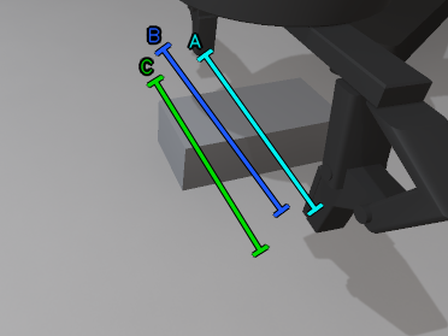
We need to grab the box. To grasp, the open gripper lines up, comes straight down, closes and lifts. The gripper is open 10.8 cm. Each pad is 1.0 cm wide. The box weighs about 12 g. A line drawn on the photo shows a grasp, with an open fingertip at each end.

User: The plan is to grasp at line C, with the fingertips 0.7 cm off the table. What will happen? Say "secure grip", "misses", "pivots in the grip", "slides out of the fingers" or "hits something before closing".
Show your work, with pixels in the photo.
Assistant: Open fingertips: (155, 81) and (260, 250)
Way in: clear.
The fingers overlap it by 1.4 cm from their tips.
Width at the pads: 3.2 cm
Once gripped, the pads press on it head-on.
Weight: about 12 g
Center of mass: (245, 130), 2.2 cm horizontally from the middle of where it's gripped
The pads can hold that.
Answer: secure grip
